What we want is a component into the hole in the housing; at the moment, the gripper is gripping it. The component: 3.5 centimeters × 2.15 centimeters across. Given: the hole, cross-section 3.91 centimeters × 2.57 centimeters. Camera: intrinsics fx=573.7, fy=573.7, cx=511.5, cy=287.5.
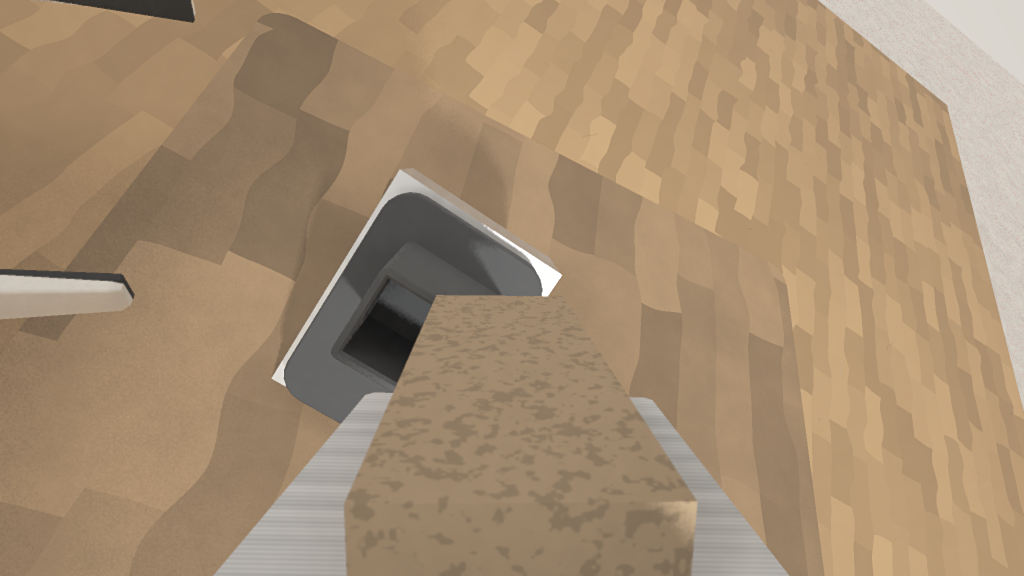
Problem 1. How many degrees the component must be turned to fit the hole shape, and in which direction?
33° clockwise
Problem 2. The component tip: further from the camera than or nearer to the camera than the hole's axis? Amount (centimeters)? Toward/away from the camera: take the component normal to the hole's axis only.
0.98 cm nearer
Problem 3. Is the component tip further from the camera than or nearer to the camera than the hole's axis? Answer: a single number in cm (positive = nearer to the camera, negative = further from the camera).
0.98
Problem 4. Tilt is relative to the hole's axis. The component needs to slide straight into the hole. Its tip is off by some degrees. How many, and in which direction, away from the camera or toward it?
2 degrees, away from the camera.
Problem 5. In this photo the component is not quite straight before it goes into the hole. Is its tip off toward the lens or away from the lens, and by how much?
Away from the lens, 2°
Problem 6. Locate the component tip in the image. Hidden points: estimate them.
(499, 333)
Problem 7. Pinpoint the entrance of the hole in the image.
(422, 350)
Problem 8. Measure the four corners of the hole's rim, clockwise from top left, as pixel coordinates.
(387, 278), (503, 350), (456, 418), (341, 351)
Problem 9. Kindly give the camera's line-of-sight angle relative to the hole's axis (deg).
20
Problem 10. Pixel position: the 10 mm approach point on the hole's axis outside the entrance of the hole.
(419, 362)
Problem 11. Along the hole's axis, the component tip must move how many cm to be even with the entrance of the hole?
0.62 cm
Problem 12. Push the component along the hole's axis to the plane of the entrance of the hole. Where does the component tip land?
(498, 327)
